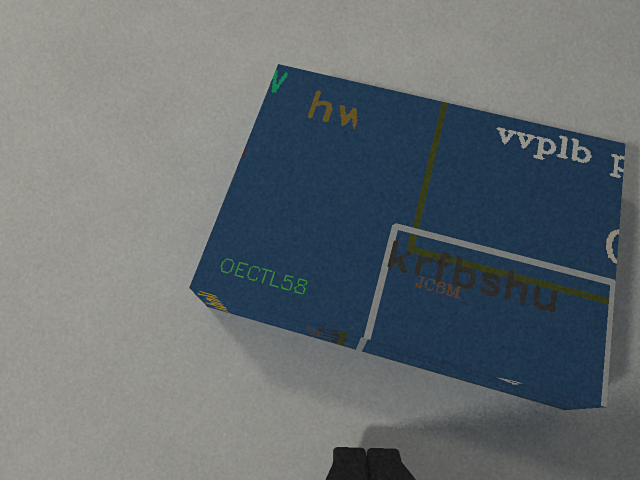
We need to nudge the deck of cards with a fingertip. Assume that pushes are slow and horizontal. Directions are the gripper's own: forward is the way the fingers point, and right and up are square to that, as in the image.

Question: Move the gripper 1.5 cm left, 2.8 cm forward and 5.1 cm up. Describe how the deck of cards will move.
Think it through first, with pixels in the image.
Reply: The push goes from [365, 466] to [309, 233].
In the image, it goes mostly up.
The center of mass is at [412, 226].
The push's line passes left of the center of mass.
Pushing up, left of the center of mass, turns it clockwise.
Answer: It slides, and turns clockwise by about 30° (seen from above).
